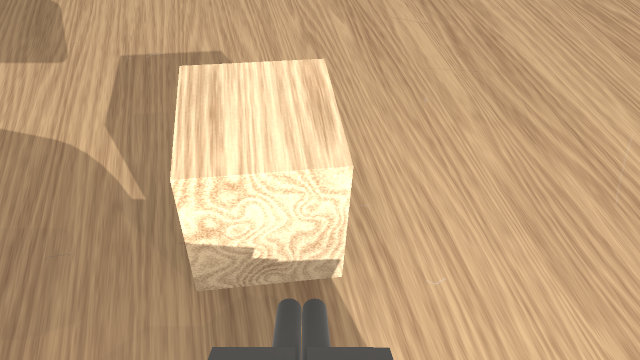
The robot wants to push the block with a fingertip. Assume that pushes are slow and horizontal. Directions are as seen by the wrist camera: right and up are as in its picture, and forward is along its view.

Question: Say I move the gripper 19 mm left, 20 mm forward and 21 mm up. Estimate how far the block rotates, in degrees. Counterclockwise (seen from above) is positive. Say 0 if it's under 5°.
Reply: -15
